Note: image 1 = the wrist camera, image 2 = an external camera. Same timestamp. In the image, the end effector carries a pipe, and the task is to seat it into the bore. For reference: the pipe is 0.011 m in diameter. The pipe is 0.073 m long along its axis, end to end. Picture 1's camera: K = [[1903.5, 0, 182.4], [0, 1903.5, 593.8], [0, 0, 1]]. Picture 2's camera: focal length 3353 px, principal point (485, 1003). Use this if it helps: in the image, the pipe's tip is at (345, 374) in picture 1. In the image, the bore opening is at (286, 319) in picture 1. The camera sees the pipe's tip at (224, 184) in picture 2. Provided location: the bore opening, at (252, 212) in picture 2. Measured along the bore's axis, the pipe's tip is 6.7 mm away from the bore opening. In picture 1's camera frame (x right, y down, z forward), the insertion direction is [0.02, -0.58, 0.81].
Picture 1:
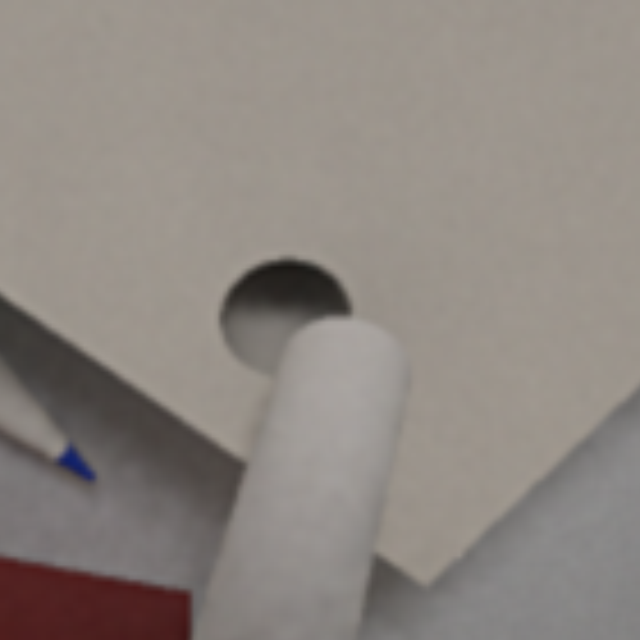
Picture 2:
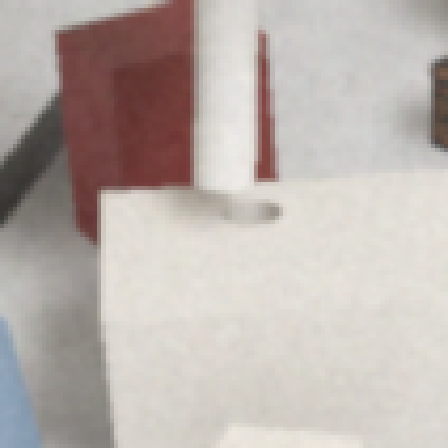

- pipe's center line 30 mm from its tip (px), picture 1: (283, 607)
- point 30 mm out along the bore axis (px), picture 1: (297, 511)
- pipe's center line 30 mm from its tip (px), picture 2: (227, 18)
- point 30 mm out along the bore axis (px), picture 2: (240, 58)
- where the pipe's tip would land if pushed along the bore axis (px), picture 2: (227, 218)
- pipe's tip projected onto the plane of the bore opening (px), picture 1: (341, 336)
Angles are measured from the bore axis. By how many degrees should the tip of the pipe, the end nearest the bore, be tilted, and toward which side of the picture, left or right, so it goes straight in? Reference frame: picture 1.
12° to the left
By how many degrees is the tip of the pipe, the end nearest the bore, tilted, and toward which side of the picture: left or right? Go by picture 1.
12° to the right
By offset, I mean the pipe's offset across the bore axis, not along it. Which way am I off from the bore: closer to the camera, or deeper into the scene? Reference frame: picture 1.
Deeper into the scene.
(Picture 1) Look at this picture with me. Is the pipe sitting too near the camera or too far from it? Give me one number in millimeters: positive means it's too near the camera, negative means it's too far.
-2 mm
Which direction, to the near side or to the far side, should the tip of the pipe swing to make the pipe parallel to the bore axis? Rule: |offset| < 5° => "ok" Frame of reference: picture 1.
ok
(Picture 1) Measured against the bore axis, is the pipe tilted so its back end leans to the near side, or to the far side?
far side
